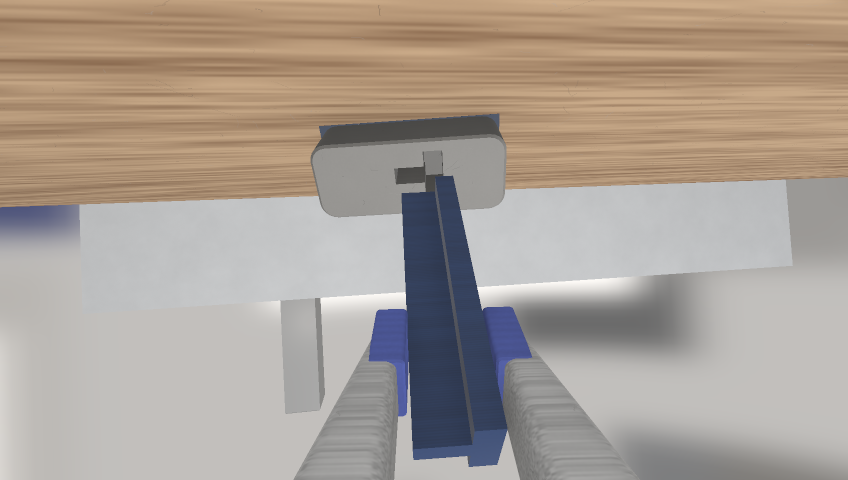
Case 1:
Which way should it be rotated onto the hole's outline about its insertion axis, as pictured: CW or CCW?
CCW
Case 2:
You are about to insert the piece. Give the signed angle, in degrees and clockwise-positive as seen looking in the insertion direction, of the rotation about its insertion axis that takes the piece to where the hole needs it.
-3°
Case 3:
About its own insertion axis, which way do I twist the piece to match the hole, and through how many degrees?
Counterclockwise, through 3 degrees.
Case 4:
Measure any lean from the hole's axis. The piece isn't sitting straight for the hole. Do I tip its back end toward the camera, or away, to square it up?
Toward
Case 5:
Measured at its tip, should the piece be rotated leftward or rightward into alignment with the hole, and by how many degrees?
Rightward, 4°
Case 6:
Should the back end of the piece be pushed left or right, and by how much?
Left, 4°
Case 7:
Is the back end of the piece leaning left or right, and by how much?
Right, 4°
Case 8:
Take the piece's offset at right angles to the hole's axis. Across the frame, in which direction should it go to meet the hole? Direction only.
left
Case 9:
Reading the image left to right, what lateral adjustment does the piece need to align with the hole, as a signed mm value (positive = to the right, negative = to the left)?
-3.4 mm
